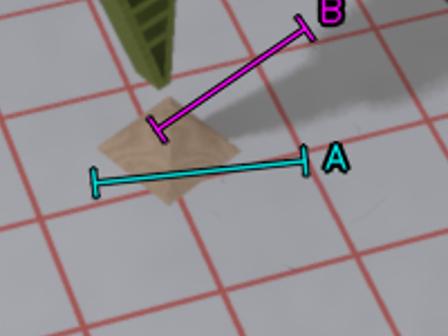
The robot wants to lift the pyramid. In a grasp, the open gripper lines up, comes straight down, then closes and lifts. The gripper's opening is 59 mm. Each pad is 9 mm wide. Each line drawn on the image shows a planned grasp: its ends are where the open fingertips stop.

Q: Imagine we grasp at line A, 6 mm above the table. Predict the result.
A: It slips out of the fingers as they lift.
